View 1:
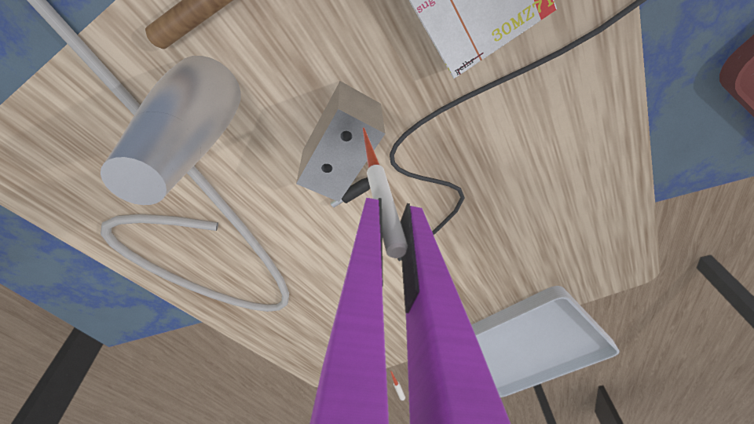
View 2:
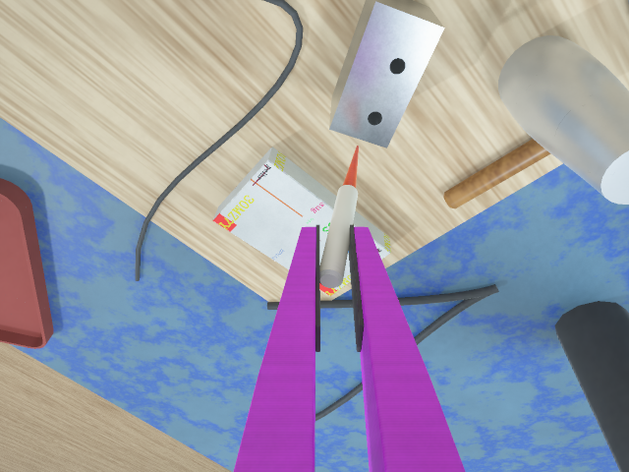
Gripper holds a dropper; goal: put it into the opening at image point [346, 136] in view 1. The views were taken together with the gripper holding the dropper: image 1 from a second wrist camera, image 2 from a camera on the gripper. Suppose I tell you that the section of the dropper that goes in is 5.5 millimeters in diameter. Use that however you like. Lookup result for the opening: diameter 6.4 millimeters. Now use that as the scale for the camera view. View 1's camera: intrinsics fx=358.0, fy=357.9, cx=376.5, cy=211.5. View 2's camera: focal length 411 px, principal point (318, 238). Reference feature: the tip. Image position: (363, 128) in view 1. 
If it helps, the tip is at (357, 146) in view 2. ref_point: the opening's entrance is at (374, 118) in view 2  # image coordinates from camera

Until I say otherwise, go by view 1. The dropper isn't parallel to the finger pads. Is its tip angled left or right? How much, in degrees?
10° left
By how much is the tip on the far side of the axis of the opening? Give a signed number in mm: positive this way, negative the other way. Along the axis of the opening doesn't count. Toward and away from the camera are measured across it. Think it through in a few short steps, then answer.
View 1: tip at (363, 128), opening at (346, 136)
View 2: tip at (357, 146), opening at (374, 118)
Let g be the gap along the axis, d the offset away from view 1's camera, and s the offset to the right in view 1
s ≈ 9.0 mm
In view 1 it looks -4.1 mm out along the axis: 0.48 g + 0.88 d - 0.04 s = -4.1
In view 2 it looks 10.7 mm out along the axis: 0.41 g - 0.91 d = 10.7
Solving: g = 7.5 mm, d = -8.4 mm
So: -8.4
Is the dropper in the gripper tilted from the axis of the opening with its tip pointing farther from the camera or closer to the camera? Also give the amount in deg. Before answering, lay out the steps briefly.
Tip at (363, 128)
50 mm back along its center line: (380, 189)
If it were straight, that would be at (366, 187)
The difference has a component of 2.4 px farther from the camera
At about 1.99 px/mm, that's 2.4 / 1.99 = 1.2 mm
Its tail end leans asin(1.2 / 50) = 1° that way, so its tip points closer to the camera
So: 1° closer
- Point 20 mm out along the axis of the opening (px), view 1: (345, 156)
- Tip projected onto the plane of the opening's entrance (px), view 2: (357, 139)
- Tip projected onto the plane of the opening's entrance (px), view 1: (363, 121)
